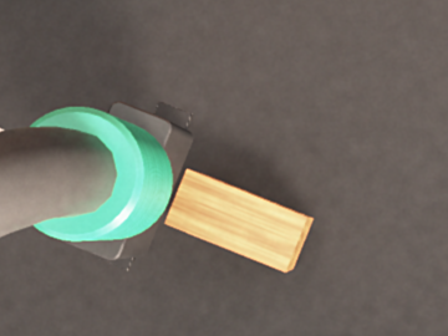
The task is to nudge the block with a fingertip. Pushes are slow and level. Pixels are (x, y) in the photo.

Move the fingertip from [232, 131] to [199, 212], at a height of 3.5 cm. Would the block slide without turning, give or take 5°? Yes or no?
No
